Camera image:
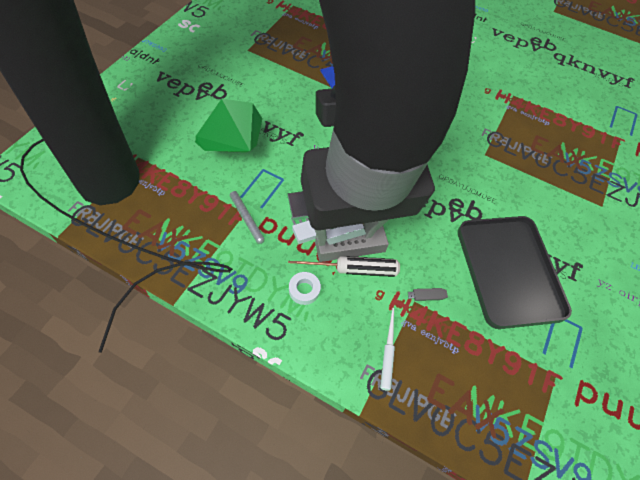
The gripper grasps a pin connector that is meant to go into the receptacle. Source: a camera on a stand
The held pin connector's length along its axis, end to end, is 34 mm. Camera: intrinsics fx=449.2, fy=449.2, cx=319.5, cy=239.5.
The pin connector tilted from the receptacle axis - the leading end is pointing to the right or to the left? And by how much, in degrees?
right, 12°

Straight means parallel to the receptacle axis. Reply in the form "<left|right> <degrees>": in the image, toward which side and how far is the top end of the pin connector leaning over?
left 12

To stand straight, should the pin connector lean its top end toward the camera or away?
away

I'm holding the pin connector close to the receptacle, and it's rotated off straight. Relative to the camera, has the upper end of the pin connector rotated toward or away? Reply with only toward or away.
toward

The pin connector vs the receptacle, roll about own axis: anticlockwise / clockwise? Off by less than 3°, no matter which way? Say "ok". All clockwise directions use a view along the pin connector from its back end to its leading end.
ok
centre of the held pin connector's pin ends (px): (348, 239)
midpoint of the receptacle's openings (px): (349, 242)
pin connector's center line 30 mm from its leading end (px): (344, 231)
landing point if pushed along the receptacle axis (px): (347, 241)
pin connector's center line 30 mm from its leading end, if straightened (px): (351, 224)
